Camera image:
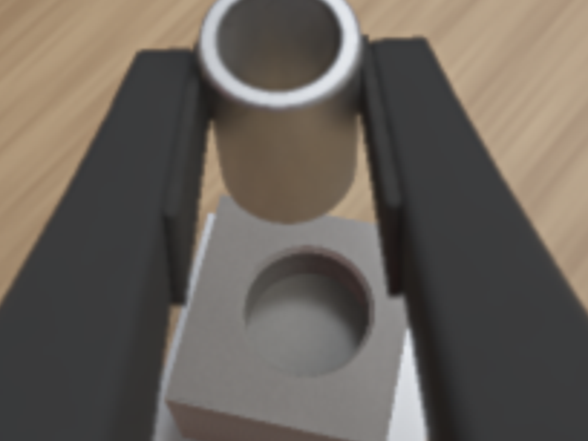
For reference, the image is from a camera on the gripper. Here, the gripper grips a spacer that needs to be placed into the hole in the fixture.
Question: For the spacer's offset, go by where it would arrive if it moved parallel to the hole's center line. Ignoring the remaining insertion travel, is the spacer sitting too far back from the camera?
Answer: No.
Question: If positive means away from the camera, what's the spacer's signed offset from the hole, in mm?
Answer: -1.8 mm
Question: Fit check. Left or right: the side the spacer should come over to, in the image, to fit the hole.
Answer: Right
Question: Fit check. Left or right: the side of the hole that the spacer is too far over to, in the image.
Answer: Left
